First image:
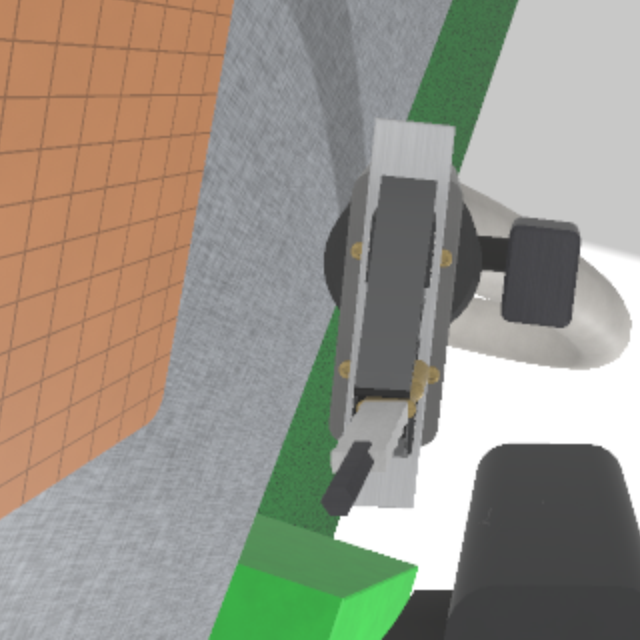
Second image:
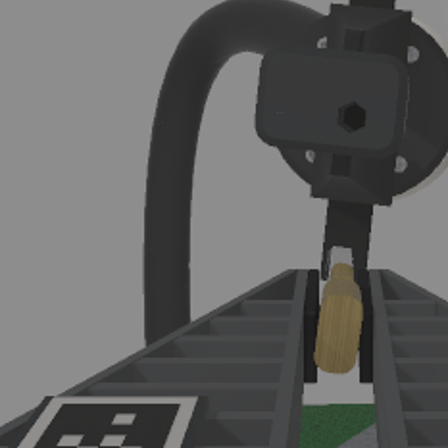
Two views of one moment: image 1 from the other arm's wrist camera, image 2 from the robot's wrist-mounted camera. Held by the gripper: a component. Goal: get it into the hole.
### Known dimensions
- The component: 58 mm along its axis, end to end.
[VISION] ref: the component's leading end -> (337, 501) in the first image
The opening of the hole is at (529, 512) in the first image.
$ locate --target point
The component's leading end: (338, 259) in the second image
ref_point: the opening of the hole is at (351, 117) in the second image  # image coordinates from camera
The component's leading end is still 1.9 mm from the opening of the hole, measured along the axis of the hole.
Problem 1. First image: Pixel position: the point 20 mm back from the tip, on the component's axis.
(366, 445)
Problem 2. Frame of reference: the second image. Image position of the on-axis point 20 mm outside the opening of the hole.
(343, 118)
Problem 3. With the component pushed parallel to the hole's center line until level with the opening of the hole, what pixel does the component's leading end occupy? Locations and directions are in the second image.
(339, 257)
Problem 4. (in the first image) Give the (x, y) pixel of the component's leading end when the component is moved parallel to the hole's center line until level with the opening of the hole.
(334, 507)
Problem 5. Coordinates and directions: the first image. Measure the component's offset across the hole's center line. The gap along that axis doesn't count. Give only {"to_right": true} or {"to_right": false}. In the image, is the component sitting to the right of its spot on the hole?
{"to_right": false}
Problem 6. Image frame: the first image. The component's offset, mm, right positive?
-28 mm
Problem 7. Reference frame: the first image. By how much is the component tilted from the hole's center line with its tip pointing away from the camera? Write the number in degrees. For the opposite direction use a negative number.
+5
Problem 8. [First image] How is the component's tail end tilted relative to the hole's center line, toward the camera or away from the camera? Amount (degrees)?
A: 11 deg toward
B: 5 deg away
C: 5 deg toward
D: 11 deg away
C
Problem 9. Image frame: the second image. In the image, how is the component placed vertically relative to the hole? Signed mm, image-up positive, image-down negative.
-29 mm
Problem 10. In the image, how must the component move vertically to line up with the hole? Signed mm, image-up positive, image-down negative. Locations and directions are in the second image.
+29 mm
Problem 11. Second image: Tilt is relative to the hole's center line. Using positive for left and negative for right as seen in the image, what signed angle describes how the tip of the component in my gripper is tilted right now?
5°
